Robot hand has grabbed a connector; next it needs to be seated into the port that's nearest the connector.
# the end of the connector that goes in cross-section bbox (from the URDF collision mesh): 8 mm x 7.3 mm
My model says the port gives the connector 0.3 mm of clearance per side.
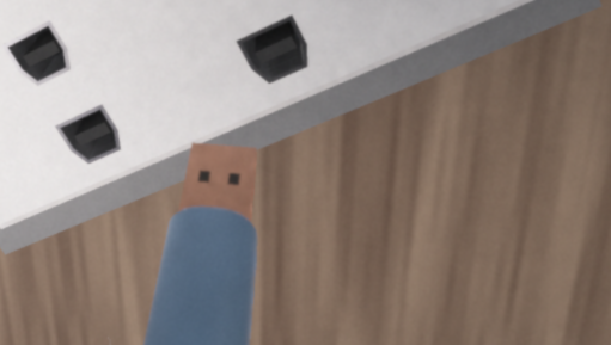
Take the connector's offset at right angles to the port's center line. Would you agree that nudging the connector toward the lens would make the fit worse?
No
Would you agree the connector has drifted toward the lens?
No
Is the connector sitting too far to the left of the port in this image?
Yes
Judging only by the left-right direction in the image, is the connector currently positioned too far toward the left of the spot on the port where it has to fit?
Yes
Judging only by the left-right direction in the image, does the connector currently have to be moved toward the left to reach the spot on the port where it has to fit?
No
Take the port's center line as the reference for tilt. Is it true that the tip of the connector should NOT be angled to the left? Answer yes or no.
no
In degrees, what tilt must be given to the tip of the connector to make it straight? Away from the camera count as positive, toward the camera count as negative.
+16°
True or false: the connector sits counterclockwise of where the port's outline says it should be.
False.
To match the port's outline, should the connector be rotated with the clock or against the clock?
against
